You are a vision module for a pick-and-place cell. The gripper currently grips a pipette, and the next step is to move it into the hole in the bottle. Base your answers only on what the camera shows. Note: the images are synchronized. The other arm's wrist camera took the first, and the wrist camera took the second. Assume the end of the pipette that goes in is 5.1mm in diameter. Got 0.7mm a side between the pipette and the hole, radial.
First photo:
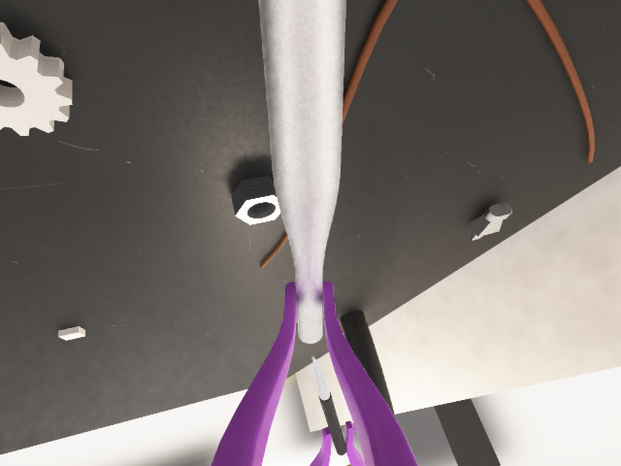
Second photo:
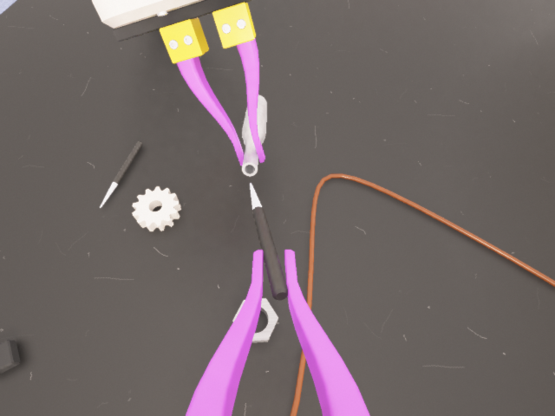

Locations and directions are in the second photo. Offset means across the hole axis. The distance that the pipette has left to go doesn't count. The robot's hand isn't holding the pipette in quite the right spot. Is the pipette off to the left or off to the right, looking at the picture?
It's off to the right.
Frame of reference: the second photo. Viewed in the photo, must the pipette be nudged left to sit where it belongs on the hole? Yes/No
Yes
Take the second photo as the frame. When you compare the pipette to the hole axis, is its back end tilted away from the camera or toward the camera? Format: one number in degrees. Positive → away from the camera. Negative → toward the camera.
-2.3
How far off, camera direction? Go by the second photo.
1.3 mm too far from the camera.
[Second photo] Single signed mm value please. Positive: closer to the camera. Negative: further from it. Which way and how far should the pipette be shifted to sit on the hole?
1.3
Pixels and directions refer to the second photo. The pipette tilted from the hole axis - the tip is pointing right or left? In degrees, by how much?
left, 9.9°
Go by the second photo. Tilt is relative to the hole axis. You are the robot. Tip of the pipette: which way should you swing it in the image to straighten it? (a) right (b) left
a
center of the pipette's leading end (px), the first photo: (313, 356)
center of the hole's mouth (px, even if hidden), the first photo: (310, 333)
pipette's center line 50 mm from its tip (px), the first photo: (331, 417)
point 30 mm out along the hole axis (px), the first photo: (311, 380)
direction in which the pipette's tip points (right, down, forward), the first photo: [-0.19, -0.81, -0.56]
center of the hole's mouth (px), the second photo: (249, 169)
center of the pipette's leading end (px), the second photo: (250, 183)
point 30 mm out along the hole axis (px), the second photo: (246, 193)
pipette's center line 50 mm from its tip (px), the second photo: (264, 235)
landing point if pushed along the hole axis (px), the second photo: (251, 171)
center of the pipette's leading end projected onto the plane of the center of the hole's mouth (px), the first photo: (312, 330)
